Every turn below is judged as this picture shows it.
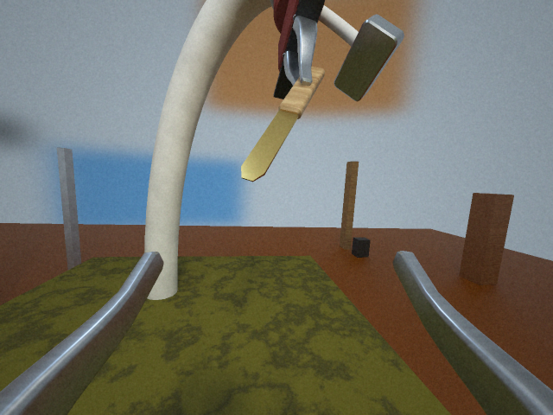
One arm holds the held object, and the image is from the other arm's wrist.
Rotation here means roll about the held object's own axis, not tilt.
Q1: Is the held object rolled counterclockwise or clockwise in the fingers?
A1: Counterclockwise
